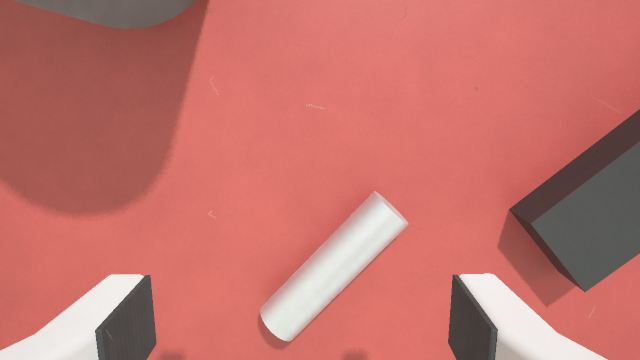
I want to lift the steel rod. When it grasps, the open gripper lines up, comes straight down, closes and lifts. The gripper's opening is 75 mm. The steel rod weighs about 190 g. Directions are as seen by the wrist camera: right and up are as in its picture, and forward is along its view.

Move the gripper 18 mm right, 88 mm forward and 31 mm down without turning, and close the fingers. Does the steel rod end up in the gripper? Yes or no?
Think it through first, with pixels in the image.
Open fingertips: (266, 319) and (430, 319)
Their height above the table: 12 mm
Way in: a finger hits the steel rod at (264, 322).
Answer: No
